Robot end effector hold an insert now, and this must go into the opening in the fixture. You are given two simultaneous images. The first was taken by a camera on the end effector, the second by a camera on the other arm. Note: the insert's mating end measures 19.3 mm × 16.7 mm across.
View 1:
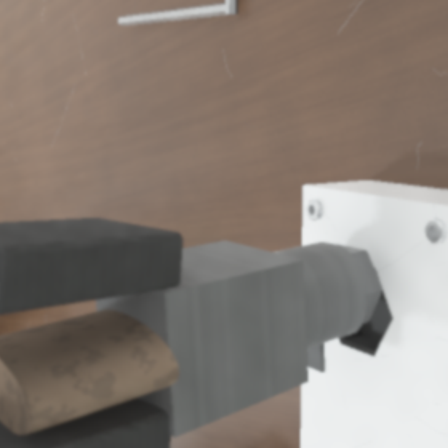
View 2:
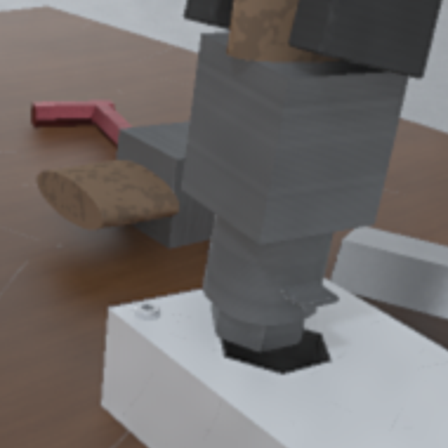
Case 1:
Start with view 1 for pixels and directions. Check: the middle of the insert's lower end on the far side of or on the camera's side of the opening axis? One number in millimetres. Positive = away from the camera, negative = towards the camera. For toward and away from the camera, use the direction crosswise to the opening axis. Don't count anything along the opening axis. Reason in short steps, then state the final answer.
View 1: tip at [354, 281], opening at [357, 307]
View 2: tip at [254, 328], opening at [274, 345]
Let g be the gap along the axis, d the offset away from view 1's camera, and s the offset downward in view 1
s ≈ -6.0 mm
In view 1 it looks -0.7 mm out along the axis: 0.76 g + 0.65 d + 0.01 s = -0.7
In view 2 it looks 2.8 mm out along the axis: 0.89 g - 0.39 d - 0.22 s = 2.8
Solving: g = 0.8 mm, d = -1.9 mm
So: -1.9
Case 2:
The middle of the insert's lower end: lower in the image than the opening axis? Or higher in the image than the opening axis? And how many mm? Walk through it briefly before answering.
Tip at [354, 281], opening at [357, 307]
Gap along the axis ≈ 0.8 mm
Pushed straight in, it lands at [357, 280]
Its miss has a component of 26.0 px up in the image
Scale that way ≈ 4.37 px/mm
Offset = 26.0 / 4.37 = 5.9 mm
So: Higher, 5.9 mm
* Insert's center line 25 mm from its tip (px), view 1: [267, 306]
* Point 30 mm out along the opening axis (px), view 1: [249, 331]
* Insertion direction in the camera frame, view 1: [0.76, -0.04, 0.65]
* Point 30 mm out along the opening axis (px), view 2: [293, 198]
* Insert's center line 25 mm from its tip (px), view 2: [276, 211]
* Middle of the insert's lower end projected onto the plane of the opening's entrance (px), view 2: [254, 331]
